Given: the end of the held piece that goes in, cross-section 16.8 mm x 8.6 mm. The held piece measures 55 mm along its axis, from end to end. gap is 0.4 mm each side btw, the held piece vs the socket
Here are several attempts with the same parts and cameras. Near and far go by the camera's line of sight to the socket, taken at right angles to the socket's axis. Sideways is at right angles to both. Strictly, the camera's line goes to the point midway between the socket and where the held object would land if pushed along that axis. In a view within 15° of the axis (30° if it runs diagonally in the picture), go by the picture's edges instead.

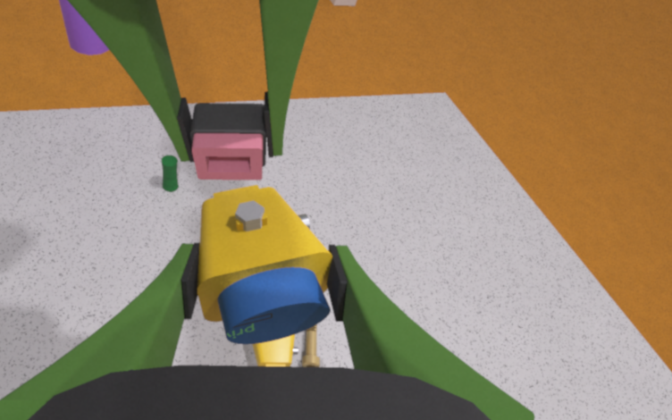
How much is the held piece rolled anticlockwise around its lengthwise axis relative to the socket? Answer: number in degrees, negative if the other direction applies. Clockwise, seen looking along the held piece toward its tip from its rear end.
0.0

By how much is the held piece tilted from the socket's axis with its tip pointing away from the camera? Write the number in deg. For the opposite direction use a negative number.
11.9

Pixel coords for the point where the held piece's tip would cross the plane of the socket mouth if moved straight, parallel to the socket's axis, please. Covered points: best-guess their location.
[238, 159]

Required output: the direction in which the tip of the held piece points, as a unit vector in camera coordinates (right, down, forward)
[-0.26, -0.73, 0.64]

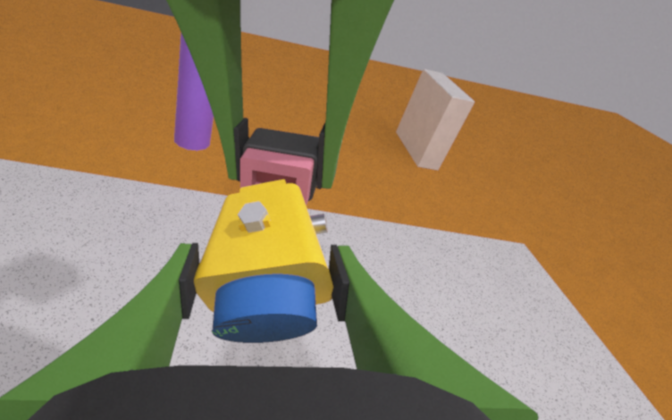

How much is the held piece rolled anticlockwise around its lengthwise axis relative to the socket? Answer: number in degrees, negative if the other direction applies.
15.7

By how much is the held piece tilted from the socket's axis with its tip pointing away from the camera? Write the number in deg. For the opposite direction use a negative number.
-6.2

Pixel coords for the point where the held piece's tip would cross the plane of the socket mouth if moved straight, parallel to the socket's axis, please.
[271, 179]

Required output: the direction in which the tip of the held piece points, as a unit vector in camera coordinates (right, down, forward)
[0.02, -0.79, 0.61]

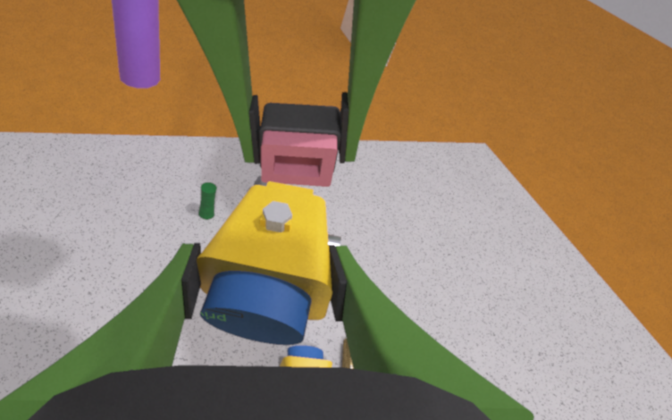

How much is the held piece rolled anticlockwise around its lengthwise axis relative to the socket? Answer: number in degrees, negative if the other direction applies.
0.0

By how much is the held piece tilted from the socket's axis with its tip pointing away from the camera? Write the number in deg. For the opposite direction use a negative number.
0.2

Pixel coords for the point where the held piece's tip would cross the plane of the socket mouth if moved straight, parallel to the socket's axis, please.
[291, 174]

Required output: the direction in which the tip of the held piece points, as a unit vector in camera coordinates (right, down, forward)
[0.25, -0.77, 0.59]

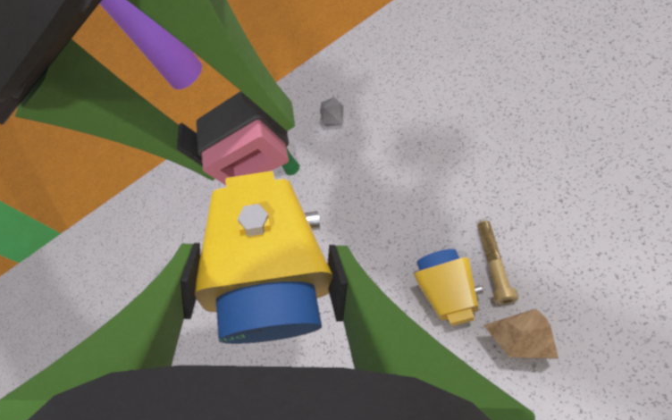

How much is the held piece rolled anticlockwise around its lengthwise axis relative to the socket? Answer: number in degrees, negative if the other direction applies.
-29.3

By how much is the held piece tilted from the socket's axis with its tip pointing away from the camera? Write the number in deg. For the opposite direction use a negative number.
0.0

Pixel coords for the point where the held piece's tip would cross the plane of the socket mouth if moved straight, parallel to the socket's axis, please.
[248, 161]

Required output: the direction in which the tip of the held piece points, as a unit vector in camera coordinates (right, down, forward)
[-0.12, -0.89, 0.45]
